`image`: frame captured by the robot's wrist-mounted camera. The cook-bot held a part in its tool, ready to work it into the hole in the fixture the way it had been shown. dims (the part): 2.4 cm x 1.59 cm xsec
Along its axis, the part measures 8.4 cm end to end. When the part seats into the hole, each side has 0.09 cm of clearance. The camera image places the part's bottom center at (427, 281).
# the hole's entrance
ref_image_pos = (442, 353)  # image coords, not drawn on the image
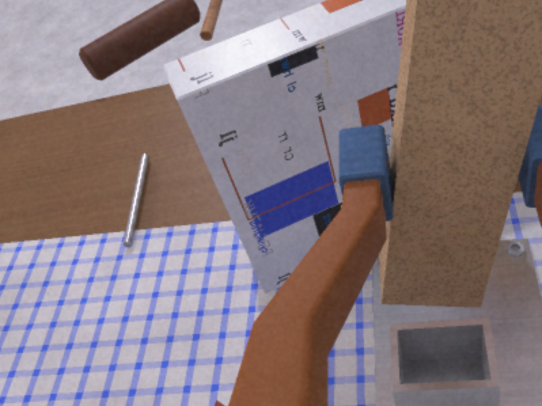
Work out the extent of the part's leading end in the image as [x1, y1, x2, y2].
[379, 256, 480, 307]
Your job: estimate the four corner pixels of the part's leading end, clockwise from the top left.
(379, 256), (471, 260), (480, 307), (381, 304)
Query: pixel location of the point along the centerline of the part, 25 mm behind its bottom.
(441, 207)
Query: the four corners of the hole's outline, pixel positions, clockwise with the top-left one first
(396, 330), (482, 324), (491, 379), (399, 384)
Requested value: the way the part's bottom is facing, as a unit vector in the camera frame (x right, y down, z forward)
[-0.01, 0.75, 0.66]
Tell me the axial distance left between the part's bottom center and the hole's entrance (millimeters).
38.0
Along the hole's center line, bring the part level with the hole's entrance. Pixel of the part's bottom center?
(434, 352)
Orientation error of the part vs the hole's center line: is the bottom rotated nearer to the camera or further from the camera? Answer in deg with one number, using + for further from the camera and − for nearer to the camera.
-7.7
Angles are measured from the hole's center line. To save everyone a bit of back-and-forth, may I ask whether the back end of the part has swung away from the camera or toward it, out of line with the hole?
Away
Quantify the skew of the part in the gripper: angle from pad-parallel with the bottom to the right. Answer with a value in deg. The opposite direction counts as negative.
-10.7
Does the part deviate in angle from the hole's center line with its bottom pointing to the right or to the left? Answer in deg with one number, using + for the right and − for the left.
-10.5
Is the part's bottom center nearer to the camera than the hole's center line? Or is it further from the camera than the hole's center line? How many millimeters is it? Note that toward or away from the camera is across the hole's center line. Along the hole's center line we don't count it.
0.4 mm further
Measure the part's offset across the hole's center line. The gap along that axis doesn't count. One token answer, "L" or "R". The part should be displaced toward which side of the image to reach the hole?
R
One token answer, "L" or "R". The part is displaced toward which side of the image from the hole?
L
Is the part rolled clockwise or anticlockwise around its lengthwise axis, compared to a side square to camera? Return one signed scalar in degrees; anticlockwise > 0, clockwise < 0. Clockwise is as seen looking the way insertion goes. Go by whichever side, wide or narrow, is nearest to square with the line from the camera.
+13.1
